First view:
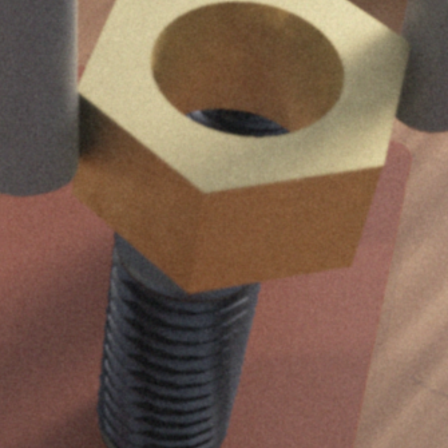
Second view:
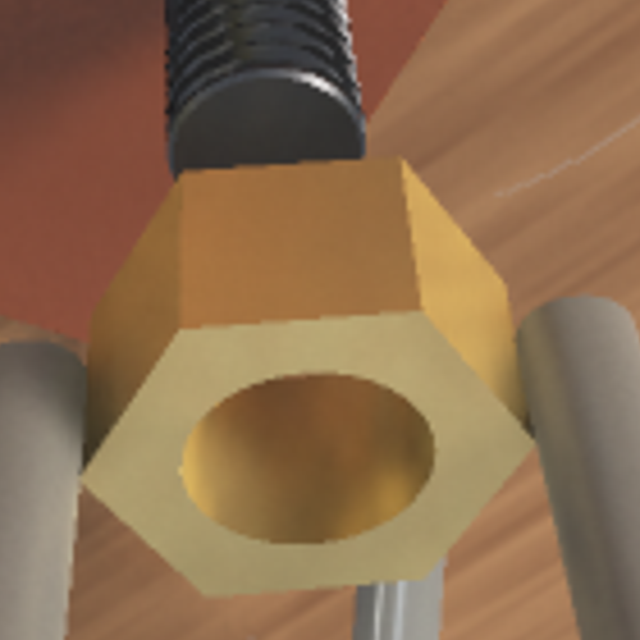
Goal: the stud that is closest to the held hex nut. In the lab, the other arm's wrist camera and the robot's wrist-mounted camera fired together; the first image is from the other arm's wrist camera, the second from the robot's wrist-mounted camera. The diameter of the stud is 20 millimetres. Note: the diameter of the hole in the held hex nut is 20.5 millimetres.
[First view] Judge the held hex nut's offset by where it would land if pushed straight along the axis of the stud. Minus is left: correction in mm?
-3.1 mm
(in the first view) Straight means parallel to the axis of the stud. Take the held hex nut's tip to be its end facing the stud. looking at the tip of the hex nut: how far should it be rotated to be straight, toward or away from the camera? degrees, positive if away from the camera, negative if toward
-3°
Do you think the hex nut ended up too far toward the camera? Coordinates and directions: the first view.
Yes
